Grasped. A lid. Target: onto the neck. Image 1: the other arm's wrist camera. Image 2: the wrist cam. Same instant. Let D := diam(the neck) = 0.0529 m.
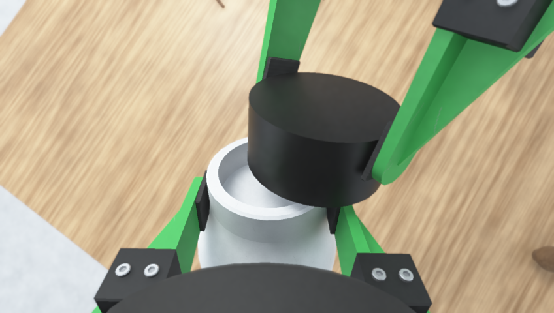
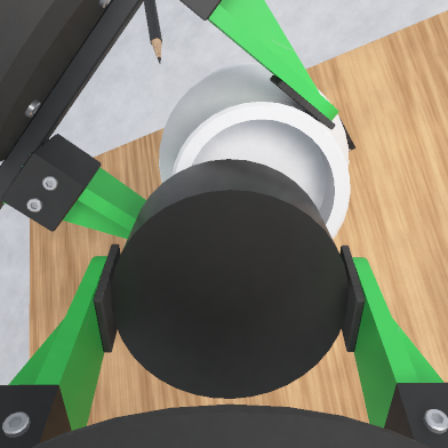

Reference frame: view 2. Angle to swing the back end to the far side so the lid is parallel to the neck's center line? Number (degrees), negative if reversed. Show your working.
Leading end at [229, 254]
20 mm back along its center line: [230, 287]
If it were straight, that would be at [229, 282]
The difference has a component of 4.8 px to the far side
At about 3.58 px/mm, that's 4.8 / 3.58 = 1.3 mm
Its back end leans asin(1.3 / 20) = 4° that way, so its leading end points to the near side
Answer: -4
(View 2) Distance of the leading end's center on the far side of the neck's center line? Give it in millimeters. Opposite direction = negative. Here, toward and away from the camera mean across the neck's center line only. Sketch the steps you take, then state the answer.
View 2: leading end at [229, 254], neck at [260, 194]
View 1: leading end at [314, 159], neck at [269, 169]
Let g be the gap along the axis, d the offset away from view 2's camera, and s the offset to the right in view 2
s ≈ -10.4 mm
In view 2 it looks 15.3 mm out along the axis: 0.26 g + 0.96 d + 0.13 s = 15.3
In view 1 it looks 4.7 mm out along the axis: 0.75 g + 0.45 d + 0.49 s = 4.7
Solving: g = 3.2 mm, d = 16.5 mm
Answer: 16.5
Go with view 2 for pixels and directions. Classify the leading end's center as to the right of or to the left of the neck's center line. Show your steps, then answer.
Leading end at [229, 254], neck at [260, 194]
Gap along the axis ≈ 3.3 mm
Pushed straight on, it lands at [229, 250]
Its miss has a component of 35.1 px left
Scale that way ≈ 3.39 px/mm
Offset = 35.1 / 3.39 = 10.4 mm
Answer: left
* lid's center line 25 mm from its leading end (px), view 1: [324, 106]
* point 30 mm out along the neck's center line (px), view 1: [271, 107]
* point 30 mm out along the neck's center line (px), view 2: [267, 226]
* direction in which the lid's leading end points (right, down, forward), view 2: [-0.05, -0.35, 0.94]
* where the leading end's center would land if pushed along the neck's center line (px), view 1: [313, 164]
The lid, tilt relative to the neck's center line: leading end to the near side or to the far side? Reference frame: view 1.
near side
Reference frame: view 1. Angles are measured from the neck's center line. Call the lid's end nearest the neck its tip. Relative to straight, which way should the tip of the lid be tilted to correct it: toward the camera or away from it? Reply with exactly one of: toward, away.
away
